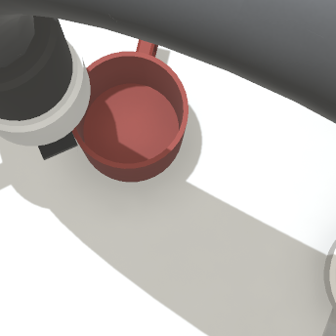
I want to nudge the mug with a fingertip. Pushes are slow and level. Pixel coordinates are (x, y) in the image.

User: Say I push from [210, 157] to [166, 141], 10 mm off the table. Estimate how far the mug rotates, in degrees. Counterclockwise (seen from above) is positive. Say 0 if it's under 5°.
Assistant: 0
